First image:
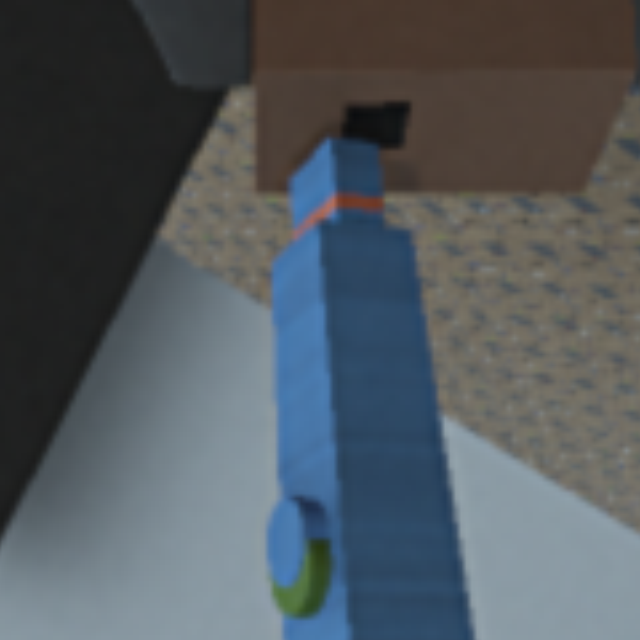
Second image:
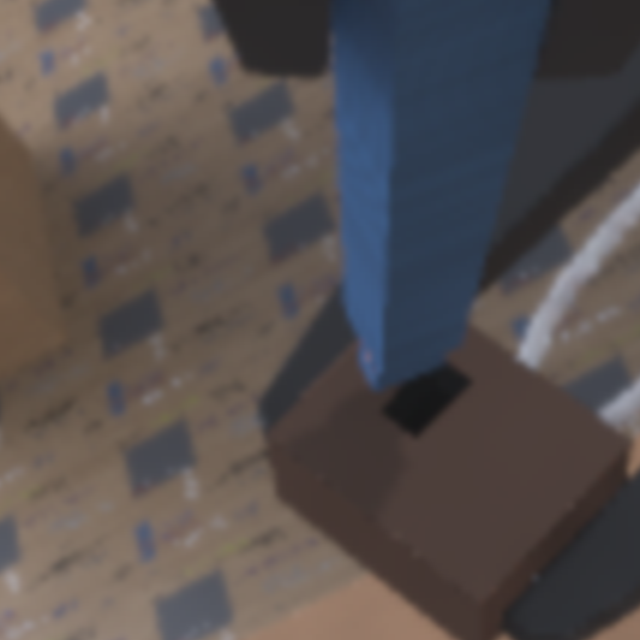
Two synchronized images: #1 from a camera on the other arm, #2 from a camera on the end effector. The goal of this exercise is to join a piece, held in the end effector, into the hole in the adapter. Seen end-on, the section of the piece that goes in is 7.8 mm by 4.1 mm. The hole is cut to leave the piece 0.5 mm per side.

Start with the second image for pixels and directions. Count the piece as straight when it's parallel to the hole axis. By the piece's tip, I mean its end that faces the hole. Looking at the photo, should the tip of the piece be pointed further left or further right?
It should be pointed further right.
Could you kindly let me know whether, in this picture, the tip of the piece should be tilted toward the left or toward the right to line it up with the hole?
The tip should be tilted toward the right.
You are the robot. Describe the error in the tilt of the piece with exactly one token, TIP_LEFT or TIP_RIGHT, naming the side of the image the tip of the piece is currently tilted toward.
TIP_LEFT
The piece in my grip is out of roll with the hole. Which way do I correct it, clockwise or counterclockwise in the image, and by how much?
Counterclockwise, by 23°.
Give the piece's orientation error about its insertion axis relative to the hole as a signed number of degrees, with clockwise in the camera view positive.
23°
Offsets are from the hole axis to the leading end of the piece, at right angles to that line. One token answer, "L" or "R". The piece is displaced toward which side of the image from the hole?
L
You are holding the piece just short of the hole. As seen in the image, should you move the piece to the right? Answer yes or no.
Yes
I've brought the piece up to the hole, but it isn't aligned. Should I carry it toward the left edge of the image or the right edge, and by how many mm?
The right edge, 2.5 mm
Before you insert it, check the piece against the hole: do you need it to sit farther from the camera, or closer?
Closer
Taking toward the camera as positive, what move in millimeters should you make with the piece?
2.4 mm
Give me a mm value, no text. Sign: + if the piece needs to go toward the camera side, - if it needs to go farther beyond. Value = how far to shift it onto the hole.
2.4
